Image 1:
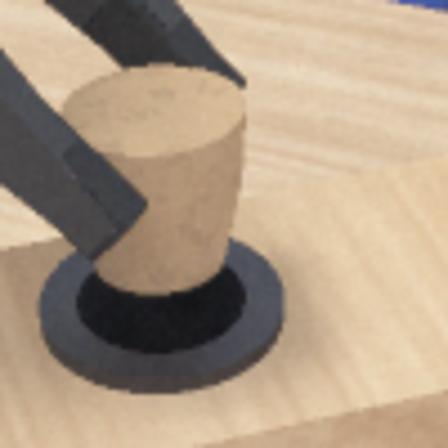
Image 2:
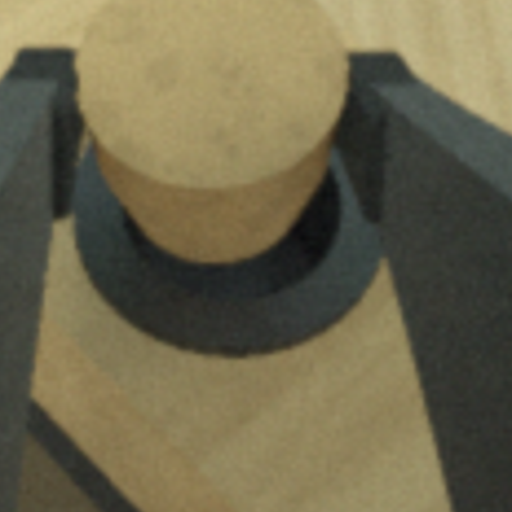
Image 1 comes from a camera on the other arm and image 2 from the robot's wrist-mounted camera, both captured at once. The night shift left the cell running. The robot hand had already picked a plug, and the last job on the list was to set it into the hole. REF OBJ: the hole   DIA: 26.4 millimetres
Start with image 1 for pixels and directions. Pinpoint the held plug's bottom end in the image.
[159, 257]
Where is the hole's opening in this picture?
[160, 299]
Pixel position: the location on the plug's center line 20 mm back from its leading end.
[153, 139]
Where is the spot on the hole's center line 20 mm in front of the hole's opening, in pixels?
[158, 190]
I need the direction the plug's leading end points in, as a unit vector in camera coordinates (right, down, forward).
[0.10, 0.72, 0.69]
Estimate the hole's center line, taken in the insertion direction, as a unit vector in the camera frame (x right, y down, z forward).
[0.08, 0.66, 0.75]
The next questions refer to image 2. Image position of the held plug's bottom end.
[215, 184]
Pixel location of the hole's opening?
[232, 201]
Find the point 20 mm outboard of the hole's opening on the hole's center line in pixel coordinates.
[242, 107]
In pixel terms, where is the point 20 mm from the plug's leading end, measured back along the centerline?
[211, 93]
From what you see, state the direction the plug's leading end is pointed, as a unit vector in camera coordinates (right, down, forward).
[0.07, 0.52, 0.85]
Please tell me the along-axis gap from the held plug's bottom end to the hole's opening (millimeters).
6.0 mm
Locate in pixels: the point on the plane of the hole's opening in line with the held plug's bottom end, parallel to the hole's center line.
[213, 210]
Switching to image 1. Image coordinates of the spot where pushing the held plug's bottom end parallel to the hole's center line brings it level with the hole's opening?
[160, 289]
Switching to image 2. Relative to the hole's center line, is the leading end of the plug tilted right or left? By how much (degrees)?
Right, 3°
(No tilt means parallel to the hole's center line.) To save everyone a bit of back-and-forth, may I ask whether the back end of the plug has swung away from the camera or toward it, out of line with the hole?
Toward
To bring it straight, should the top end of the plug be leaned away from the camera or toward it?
Lean it 4 degrees away from the camera.
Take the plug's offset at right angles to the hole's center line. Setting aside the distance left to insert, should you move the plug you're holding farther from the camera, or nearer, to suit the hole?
Farther
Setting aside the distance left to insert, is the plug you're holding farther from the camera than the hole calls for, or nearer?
Nearer
